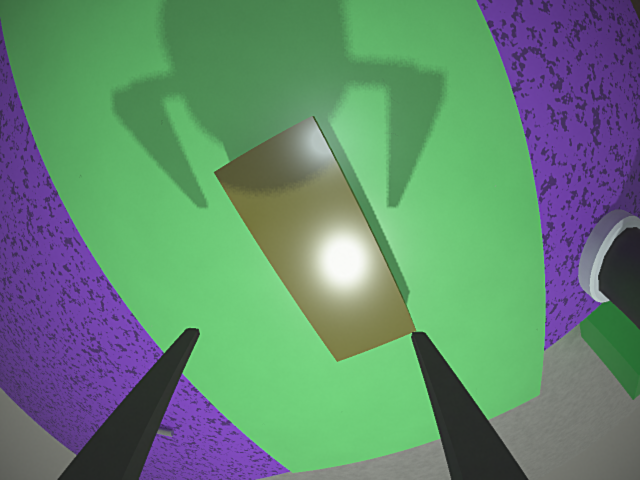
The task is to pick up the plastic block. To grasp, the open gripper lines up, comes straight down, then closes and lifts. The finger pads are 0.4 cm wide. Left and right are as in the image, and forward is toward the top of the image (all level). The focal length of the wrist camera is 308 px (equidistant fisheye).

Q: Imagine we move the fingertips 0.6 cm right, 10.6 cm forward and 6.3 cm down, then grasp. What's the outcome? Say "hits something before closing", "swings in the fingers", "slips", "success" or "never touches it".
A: never touches it
